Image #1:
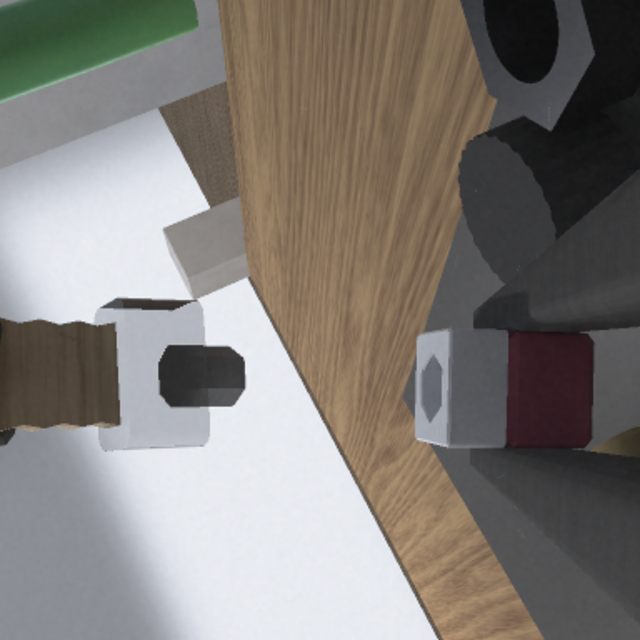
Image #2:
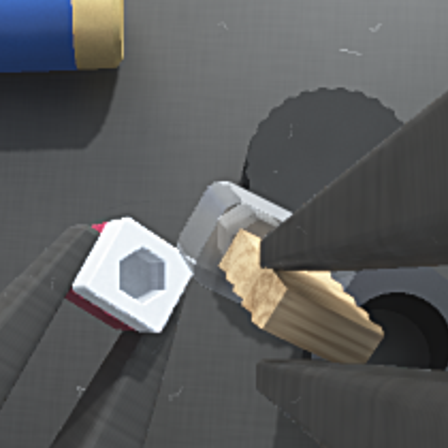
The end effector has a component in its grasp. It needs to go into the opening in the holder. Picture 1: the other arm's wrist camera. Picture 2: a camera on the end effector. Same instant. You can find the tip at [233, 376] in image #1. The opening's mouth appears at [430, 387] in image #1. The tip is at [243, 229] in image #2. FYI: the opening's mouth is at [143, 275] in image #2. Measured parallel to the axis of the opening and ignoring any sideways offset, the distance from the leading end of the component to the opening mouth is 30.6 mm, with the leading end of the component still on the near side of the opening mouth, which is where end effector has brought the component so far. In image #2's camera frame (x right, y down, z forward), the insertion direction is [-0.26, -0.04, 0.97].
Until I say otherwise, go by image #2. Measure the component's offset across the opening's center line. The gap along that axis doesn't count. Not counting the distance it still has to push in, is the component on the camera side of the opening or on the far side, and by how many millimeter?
On the far side, 5.8 mm.
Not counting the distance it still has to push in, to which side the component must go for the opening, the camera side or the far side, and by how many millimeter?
To the camera side, 5.8 mm.
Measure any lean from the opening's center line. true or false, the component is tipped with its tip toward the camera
false
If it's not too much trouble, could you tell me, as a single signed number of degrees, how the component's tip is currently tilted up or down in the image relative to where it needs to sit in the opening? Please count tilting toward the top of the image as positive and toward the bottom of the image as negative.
+19°
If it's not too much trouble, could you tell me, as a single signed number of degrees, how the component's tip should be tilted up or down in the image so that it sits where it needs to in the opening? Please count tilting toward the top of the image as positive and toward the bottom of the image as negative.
-19°
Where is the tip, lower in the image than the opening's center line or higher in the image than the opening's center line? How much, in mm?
Higher, 6.1 mm
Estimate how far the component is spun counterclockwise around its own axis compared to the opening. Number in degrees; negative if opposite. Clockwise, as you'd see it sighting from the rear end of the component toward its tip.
+7
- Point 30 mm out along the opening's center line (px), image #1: [241, 382]
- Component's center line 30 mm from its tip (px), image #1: [45, 376]
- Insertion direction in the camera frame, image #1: [0.99, 0.02, 0.16]
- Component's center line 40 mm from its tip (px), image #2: [312, 318]
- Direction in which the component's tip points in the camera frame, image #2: [-0.01, -0.38, 0.92]
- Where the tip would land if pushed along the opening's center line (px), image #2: [167, 241]
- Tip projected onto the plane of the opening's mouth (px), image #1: [414, 380]
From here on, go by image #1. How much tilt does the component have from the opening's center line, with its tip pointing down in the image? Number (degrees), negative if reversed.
-1
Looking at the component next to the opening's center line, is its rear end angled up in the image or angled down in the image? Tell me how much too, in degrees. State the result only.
Down, 1°
